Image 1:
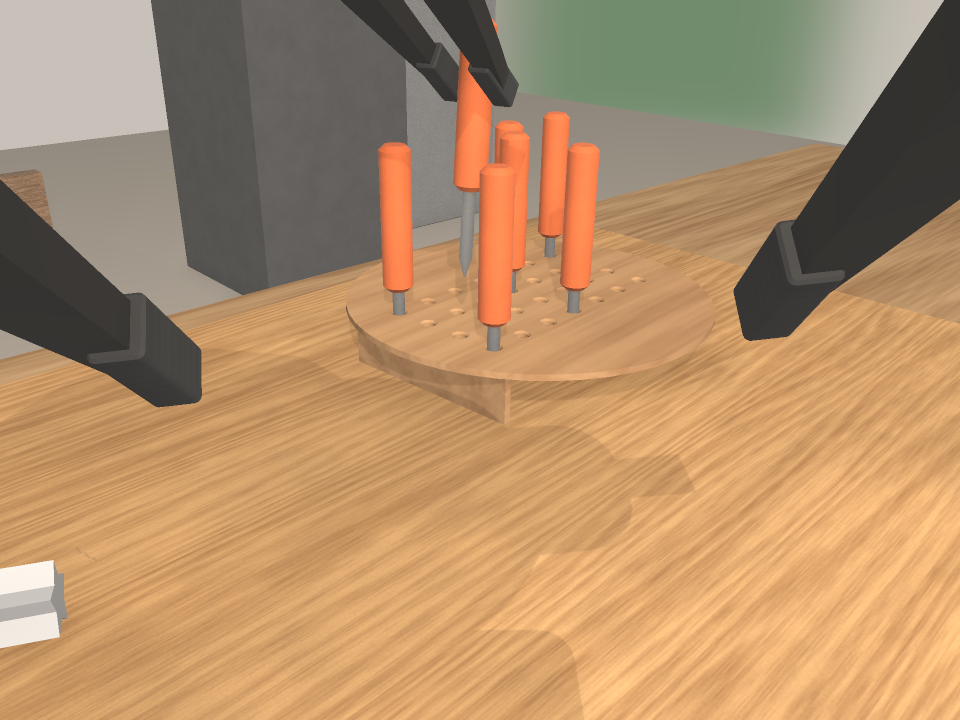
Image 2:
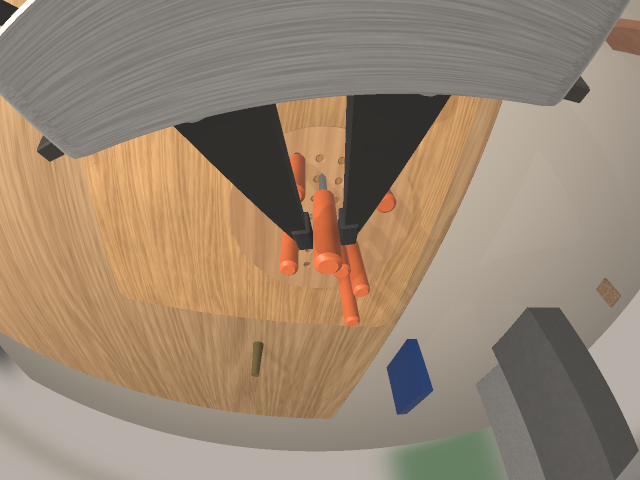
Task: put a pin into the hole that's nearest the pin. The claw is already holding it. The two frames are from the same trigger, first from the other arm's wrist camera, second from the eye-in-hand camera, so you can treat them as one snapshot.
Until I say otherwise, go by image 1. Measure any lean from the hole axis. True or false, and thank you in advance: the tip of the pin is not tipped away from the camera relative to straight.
True
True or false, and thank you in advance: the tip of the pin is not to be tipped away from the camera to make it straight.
False
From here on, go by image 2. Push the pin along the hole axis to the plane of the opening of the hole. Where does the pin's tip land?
(320, 162)
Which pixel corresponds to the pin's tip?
(322, 173)
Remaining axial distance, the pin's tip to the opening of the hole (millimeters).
22.9 mm
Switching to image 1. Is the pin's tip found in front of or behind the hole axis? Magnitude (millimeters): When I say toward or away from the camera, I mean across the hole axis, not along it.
2.6 mm behind
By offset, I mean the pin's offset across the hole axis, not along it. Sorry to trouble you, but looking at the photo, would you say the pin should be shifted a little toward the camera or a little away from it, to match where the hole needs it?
toward
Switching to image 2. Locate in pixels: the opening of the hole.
(320, 158)
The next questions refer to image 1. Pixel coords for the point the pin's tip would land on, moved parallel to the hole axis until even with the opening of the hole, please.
(464, 332)
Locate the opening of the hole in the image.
(460, 334)
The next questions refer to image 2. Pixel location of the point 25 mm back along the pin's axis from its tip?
(323, 190)
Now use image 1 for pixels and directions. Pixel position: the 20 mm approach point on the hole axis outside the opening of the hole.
(460, 286)
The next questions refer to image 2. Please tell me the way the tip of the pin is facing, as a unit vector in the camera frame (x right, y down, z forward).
[-0.05, -0.62, 0.78]
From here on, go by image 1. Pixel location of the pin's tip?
(464, 276)
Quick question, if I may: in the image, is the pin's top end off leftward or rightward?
It is off 3° rightward.
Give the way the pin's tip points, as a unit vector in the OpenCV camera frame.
[-0.06, 0.92, 0.40]
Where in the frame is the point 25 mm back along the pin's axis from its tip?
(468, 211)
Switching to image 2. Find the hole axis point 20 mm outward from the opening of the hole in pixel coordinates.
(321, 168)
